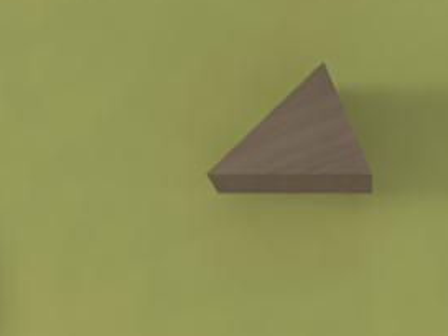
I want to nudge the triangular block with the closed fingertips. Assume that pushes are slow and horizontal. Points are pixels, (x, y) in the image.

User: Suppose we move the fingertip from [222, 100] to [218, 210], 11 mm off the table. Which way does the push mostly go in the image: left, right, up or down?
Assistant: down

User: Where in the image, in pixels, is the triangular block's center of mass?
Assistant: [303, 147]

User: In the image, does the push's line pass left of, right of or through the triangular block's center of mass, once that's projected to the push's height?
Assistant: Left of it

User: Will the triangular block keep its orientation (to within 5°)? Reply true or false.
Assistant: false
